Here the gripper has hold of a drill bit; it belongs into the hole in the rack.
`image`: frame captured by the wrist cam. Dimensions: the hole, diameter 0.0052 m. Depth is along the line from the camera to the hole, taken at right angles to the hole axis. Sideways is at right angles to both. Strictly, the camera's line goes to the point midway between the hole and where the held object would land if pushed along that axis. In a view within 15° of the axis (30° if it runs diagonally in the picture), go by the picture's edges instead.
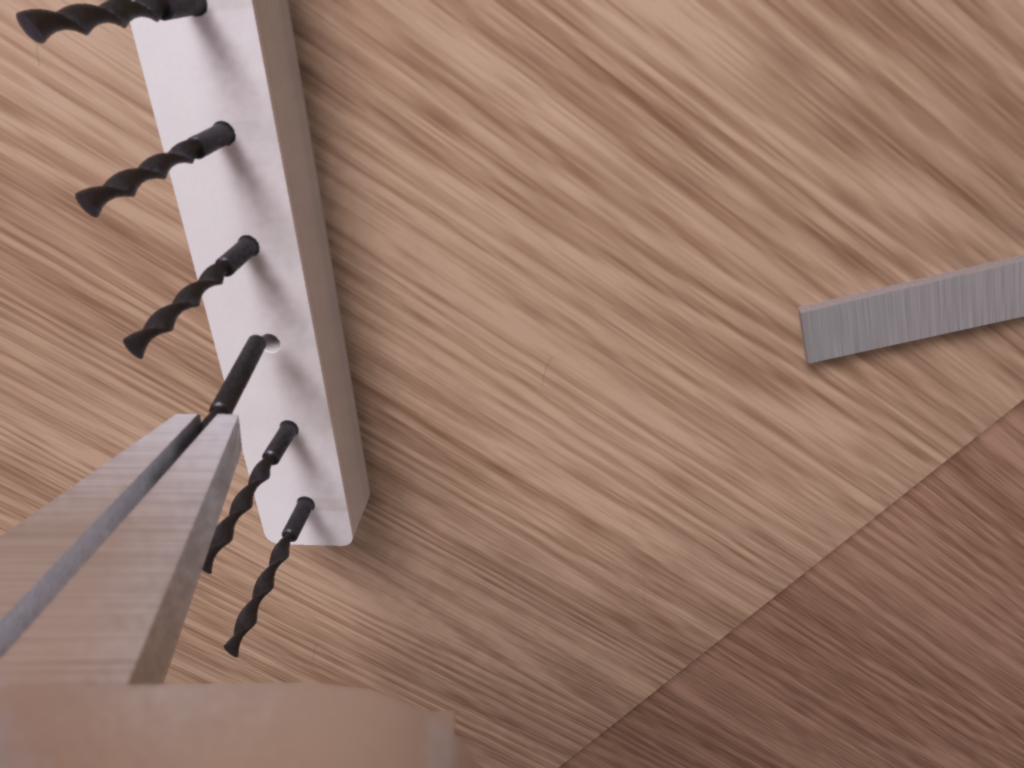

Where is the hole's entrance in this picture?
[270, 343]
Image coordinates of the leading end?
[257, 342]
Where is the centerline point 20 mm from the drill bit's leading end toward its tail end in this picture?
[235, 382]
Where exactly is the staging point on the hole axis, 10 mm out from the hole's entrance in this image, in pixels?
[255, 361]
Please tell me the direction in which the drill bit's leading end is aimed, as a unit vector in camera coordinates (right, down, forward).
[-0.04, -0.52, 0.86]
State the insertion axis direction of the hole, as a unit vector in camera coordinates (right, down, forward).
[0.09, -0.50, 0.86]
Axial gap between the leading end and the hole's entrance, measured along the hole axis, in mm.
6.6 mm
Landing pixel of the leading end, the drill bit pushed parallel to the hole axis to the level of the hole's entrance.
[267, 330]
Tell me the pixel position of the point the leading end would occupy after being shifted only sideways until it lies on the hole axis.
[260, 355]
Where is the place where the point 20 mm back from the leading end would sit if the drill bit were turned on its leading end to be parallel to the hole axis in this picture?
[224, 381]
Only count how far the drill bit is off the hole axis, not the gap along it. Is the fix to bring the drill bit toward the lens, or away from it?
Away from the lens, 2.6 mm.
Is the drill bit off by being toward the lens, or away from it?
Toward the lens, 2.6 mm.
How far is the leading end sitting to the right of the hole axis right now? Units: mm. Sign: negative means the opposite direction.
-2.6
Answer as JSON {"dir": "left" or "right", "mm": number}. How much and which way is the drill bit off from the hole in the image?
{"dir": "left", "mm": 2.6}
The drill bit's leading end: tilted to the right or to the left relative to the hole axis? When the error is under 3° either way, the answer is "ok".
left
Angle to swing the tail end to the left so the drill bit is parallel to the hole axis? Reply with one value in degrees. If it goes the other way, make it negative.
6
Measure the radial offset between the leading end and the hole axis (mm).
3.7 mm
